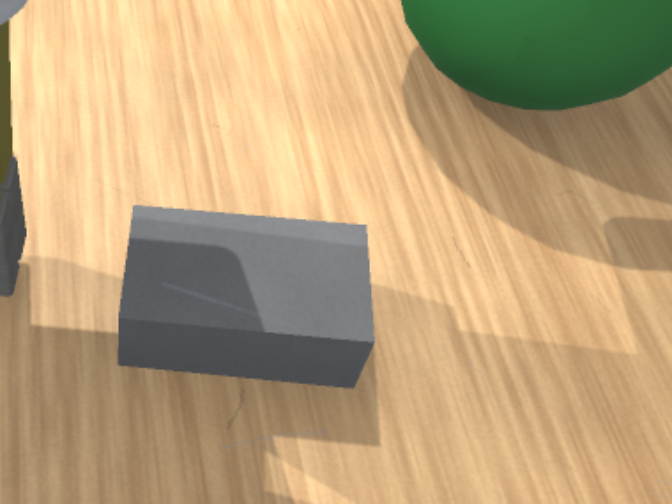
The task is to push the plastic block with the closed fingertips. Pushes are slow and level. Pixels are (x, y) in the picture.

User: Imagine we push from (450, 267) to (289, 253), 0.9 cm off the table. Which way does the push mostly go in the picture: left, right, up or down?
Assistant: left

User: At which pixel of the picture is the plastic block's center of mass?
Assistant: (241, 295)

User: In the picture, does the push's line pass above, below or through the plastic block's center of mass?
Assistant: Above it

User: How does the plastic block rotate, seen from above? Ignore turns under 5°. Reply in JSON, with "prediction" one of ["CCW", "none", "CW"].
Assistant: {"prediction": "CCW"}
